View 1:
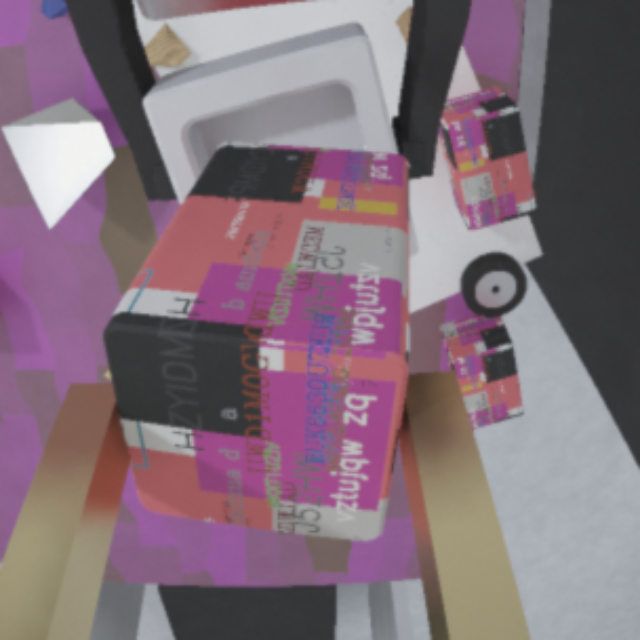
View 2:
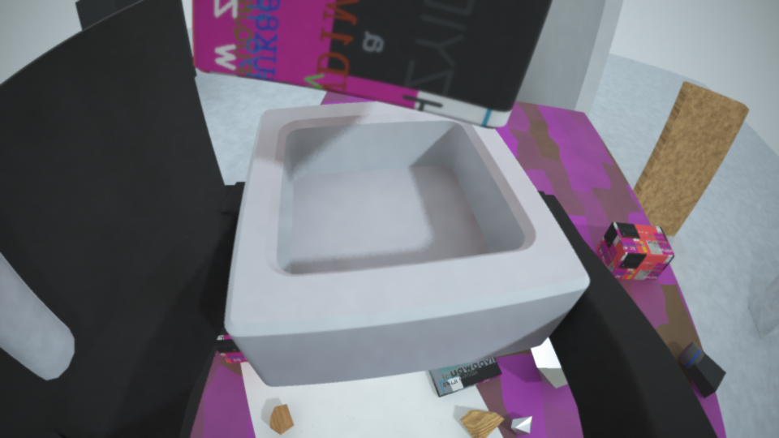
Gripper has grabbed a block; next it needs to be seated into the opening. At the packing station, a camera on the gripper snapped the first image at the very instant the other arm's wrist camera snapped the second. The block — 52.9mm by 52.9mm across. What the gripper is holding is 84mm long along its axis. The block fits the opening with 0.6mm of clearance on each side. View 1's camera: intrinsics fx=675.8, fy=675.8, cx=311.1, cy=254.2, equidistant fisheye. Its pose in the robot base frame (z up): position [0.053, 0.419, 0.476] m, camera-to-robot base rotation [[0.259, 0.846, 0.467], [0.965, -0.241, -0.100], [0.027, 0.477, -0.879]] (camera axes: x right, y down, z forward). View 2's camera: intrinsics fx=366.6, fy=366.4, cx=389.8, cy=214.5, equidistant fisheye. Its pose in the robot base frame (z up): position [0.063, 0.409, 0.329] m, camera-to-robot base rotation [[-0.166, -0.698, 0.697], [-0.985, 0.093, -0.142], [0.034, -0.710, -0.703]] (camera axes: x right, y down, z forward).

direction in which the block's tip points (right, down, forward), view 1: [0.12, -0.52, 0.85]
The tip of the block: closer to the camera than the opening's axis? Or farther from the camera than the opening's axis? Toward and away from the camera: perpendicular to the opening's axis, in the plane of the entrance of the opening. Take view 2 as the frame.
farther
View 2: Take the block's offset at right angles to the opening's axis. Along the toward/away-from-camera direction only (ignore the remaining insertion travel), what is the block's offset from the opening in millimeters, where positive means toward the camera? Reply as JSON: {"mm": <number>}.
{"mm": -4.0}
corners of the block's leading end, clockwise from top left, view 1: x=219, y=143, x=406, y=156, x=391, y=311, x=226, y=296
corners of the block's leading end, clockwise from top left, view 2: x=192, y=71, x=294, y=10, x=474, y=46, x=501, y=132
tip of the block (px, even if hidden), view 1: x=309, y=231
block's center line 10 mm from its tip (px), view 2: x=375, y=3
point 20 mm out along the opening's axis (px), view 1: x=287, y=206
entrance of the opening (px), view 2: x=390, y=171
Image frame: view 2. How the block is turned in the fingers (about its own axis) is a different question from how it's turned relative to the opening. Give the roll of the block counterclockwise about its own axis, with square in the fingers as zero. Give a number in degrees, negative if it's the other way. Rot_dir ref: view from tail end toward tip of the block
-4
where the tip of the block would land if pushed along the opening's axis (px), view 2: x=366, y=161
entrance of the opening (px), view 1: x=288, y=181
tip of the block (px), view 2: x=367, y=48
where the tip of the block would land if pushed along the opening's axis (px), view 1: x=308, y=190
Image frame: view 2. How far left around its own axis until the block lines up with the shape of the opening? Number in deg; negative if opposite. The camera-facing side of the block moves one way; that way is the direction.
-17
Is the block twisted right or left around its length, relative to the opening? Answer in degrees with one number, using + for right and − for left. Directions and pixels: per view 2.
-17
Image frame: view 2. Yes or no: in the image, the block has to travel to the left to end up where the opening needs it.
No
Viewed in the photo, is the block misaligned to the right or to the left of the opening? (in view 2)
Left
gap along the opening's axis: 29.9 mm
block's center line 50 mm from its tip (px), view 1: x=281, y=339
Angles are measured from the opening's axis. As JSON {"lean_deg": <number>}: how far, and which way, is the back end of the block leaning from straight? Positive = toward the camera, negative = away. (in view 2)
{"lean_deg": -2}
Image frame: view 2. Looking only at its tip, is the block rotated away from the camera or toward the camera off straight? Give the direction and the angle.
Toward the camera, 2°
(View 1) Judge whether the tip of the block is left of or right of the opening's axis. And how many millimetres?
right, 6.4 mm
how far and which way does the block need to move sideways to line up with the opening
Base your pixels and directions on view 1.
6.4 mm left
